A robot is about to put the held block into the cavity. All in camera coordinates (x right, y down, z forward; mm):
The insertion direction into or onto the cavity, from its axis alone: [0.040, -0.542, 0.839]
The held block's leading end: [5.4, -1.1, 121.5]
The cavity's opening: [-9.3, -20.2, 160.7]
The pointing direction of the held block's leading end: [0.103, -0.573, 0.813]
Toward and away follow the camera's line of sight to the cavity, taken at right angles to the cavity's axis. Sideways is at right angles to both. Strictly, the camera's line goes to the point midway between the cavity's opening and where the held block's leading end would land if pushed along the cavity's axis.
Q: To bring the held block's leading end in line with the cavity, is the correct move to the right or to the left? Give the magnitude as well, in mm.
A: left, 16 mm
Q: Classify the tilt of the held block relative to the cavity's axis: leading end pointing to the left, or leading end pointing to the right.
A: right
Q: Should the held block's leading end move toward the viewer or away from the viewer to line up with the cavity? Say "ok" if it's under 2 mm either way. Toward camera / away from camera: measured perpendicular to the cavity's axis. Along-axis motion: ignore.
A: away
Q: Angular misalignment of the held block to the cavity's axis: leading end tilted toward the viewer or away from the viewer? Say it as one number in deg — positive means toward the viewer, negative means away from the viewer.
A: 2.7
